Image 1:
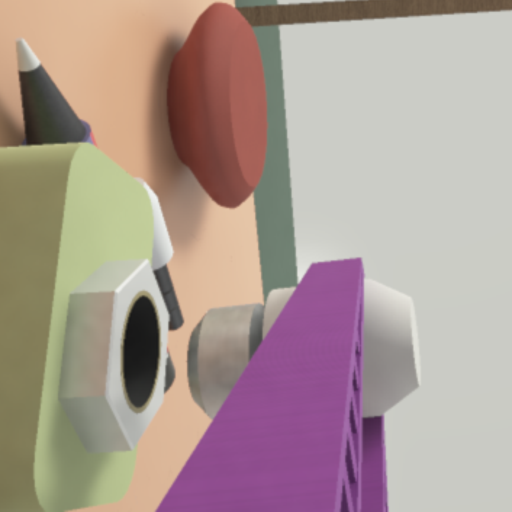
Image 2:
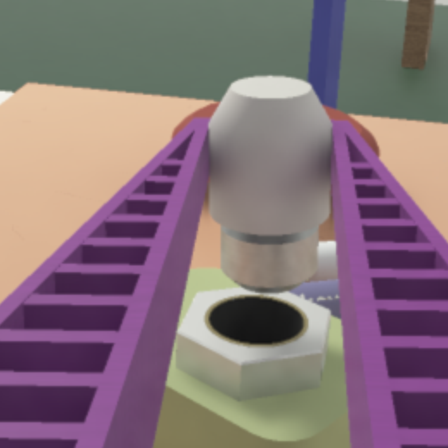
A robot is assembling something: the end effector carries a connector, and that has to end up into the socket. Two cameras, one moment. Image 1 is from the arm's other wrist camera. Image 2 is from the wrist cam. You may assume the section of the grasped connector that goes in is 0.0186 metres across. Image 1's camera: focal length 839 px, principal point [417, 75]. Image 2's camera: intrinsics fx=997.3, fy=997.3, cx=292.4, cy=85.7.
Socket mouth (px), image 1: [141, 350]
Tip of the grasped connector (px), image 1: [198, 364]
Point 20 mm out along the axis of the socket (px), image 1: [254, 344]
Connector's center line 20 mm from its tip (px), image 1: [312, 352]
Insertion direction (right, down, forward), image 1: [-1.00, 0.06, 0.02]
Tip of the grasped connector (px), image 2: [269, 277]
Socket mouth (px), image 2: [256, 319]
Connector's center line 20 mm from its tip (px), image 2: [270, 180]
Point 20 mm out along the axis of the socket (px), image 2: [263, 226]
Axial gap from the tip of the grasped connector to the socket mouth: 10.6 mm
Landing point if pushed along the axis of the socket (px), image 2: [265, 327]
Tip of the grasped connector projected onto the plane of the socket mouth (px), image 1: [138, 368]
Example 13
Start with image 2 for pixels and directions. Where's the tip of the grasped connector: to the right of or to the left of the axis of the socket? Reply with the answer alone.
Right
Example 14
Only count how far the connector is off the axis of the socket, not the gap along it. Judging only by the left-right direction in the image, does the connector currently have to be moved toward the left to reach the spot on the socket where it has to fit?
Yes
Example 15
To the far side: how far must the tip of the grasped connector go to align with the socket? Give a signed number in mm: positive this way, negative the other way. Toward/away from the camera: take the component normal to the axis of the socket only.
+2.6
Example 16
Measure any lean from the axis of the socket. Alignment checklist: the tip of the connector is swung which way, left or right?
right
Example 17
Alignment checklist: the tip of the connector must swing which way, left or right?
left
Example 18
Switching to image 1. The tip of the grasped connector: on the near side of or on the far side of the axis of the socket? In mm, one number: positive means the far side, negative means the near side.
-1.3
